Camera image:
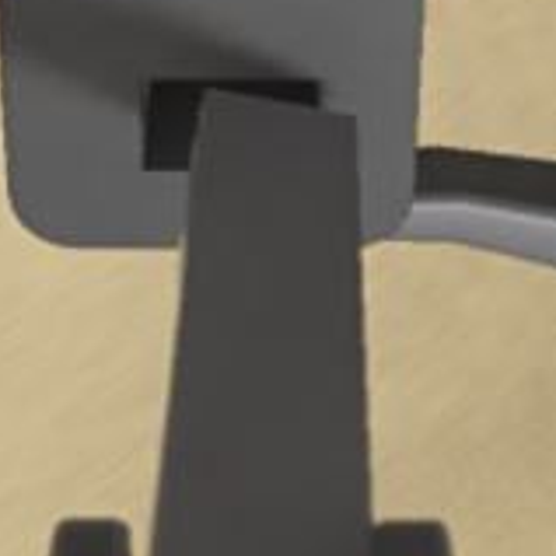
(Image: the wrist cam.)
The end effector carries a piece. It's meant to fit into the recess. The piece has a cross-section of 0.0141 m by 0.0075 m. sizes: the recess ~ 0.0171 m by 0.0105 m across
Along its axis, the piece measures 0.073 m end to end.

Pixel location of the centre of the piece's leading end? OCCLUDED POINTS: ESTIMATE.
(273, 136)

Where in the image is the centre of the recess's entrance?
(231, 125)

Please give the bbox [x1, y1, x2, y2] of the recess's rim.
[139, 78, 323, 172]

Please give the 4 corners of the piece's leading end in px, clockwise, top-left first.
(205, 86), (356, 114), (339, 185), (190, 158)

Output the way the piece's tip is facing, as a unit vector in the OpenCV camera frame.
[0.02, -0.40, 0.92]

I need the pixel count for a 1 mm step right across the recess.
10.6

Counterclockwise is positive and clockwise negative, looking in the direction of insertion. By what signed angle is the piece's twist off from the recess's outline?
-10°

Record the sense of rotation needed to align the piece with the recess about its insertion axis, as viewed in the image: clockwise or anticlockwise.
anticlockwise

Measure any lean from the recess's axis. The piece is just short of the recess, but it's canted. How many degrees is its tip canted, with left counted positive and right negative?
-2°

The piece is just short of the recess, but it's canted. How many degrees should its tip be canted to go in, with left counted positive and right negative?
+2°

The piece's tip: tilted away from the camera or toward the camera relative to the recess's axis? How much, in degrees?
7 deg away

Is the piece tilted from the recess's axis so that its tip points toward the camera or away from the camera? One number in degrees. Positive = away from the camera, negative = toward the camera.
7

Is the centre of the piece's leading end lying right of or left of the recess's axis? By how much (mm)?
3.9 mm right

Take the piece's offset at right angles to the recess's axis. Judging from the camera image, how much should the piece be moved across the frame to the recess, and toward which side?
3.9 mm toward the left

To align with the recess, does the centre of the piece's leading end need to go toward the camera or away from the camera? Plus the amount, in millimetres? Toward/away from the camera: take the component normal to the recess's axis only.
1.3 mm away

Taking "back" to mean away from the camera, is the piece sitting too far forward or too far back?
too far forward

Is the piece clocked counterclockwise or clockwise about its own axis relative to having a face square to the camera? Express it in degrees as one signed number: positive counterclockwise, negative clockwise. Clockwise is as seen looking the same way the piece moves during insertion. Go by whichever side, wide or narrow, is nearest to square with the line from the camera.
-9
